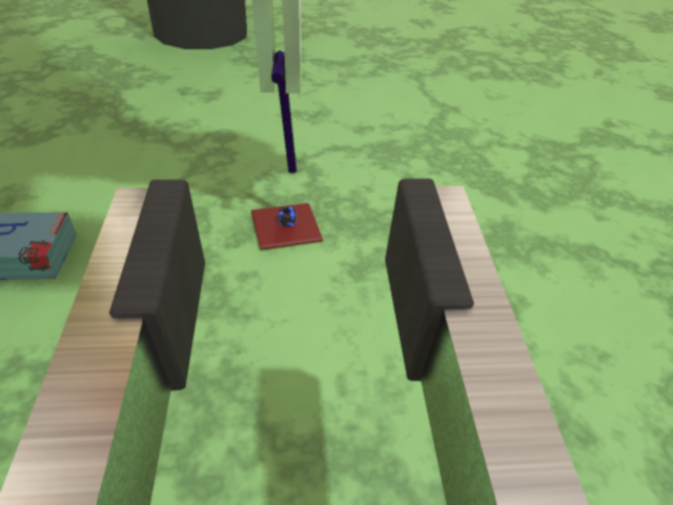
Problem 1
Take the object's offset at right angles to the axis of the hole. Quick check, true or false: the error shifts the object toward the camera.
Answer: False
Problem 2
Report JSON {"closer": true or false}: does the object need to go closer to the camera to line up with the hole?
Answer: {"closer": true}
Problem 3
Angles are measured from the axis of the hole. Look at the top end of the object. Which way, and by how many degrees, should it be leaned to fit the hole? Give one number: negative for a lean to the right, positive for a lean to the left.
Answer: -5.0°
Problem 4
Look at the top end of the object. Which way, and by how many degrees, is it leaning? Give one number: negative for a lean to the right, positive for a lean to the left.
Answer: +5.0°
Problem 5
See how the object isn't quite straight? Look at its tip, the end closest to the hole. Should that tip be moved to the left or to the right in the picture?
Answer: Left
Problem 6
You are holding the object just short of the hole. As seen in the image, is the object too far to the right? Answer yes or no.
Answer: Yes
